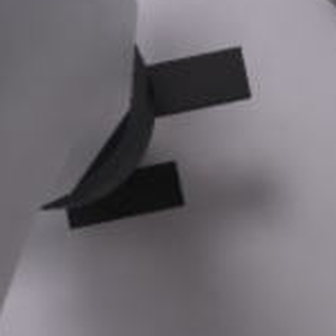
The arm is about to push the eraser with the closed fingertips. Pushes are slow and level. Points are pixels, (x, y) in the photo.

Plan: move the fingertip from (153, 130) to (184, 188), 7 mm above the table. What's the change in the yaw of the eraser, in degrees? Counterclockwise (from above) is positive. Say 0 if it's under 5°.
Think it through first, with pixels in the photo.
In the photo, it goes mostly down.
The center of mass is at (124, 195).
The push's line passes right of the center of mass.
Pushing down, right of the center of mass, turns it clockwise.
Answer: -37
